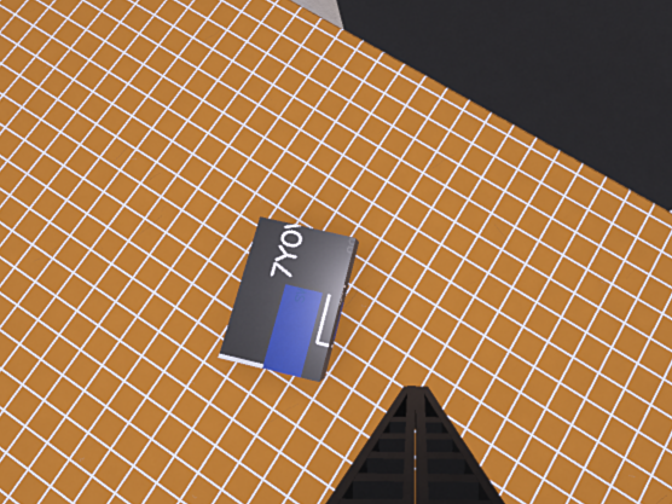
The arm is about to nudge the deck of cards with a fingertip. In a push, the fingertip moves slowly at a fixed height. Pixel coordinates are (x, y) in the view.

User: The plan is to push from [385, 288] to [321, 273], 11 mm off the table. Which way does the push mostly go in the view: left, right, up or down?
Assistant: left

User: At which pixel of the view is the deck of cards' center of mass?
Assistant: [292, 296]

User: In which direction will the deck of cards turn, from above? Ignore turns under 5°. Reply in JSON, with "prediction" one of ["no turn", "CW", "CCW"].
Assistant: {"prediction": "CCW"}
